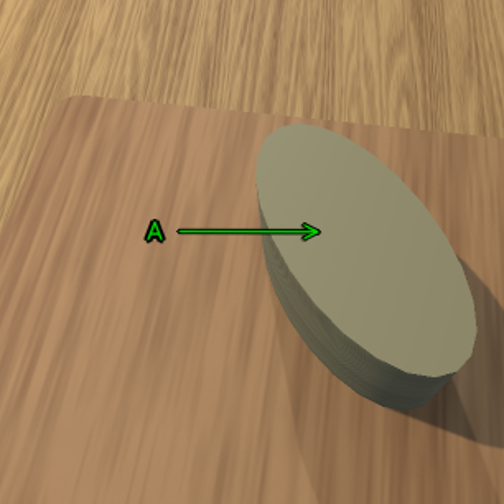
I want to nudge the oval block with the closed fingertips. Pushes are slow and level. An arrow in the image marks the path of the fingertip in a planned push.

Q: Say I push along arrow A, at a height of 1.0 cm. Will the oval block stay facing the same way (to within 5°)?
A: No

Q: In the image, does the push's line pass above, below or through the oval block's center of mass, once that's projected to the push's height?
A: Above it

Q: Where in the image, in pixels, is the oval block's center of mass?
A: (352, 267)

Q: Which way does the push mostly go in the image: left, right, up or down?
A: right

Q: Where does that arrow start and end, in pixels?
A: From (179, 231) to (317, 231)
